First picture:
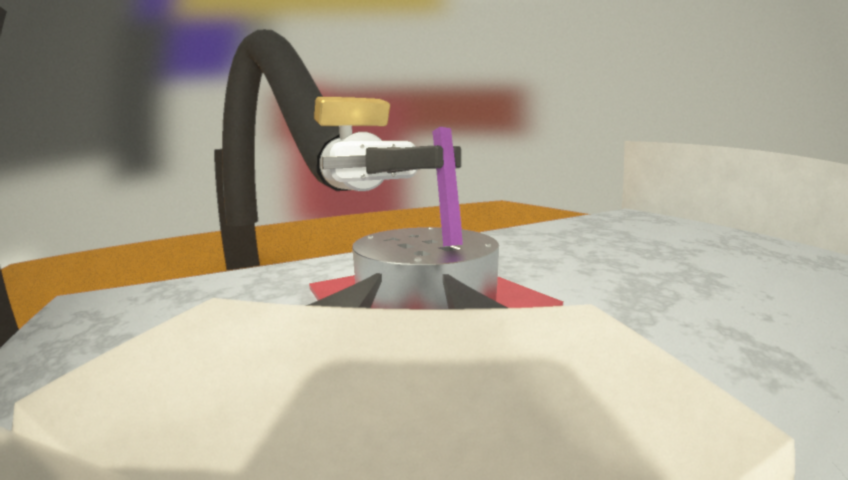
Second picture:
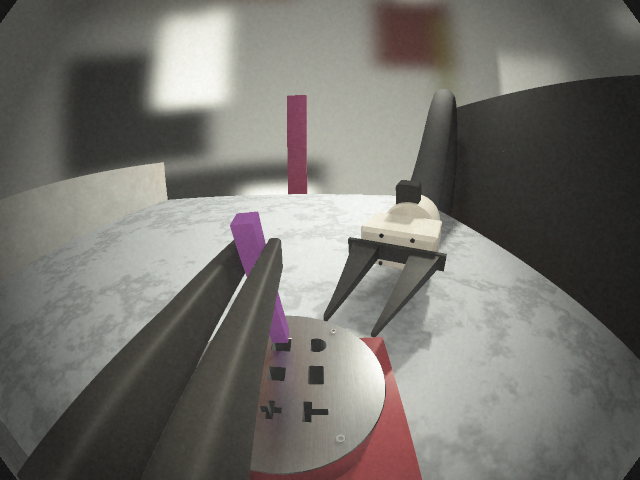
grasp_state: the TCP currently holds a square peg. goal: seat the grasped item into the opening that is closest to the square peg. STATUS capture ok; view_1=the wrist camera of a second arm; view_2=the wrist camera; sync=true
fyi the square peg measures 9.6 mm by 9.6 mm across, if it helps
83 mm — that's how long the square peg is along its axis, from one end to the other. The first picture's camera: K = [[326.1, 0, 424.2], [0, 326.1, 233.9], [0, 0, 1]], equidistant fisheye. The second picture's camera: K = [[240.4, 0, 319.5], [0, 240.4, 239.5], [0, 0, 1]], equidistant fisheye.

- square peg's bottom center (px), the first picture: (452, 245)
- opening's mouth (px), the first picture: (448, 248)
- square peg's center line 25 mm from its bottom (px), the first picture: (449, 209)
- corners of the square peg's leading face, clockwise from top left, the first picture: (443, 246), (454, 245), (462, 244), (451, 245)
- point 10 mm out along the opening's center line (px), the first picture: (448, 234)
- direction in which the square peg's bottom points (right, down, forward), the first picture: [0.09, 1.00, -0.03]
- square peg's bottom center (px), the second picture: (281, 336)
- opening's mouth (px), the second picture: (281, 344)
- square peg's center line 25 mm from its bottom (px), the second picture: (272, 311)
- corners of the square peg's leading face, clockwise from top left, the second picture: (274, 330), (289, 329), (288, 342), (272, 342)
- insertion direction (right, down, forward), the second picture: [0.00, 0.94, 0.34]
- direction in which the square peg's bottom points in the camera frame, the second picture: [0.07, 0.82, 0.57]
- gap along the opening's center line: 3 mm
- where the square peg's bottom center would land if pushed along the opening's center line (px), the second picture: (281, 339)
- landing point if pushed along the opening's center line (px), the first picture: (452, 249)
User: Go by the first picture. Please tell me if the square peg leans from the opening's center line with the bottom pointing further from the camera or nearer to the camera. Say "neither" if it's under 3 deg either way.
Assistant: nearer
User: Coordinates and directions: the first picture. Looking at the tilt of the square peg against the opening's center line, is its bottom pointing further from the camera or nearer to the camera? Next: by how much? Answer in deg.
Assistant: 14 deg nearer
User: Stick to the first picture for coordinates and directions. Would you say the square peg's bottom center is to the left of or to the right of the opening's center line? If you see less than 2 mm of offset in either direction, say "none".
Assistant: right
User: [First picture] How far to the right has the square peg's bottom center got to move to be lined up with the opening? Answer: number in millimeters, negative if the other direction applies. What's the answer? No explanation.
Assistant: -3
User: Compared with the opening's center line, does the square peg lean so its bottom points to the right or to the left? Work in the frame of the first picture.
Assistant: right
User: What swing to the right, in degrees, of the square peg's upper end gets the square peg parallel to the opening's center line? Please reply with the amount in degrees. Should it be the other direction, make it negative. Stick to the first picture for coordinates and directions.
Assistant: 5
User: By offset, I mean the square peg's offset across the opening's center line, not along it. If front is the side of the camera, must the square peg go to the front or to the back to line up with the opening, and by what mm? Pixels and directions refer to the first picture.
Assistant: To the back, 3 mm.
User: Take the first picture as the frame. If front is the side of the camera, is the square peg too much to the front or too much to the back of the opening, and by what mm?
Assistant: Too much to the front, 3 mm.
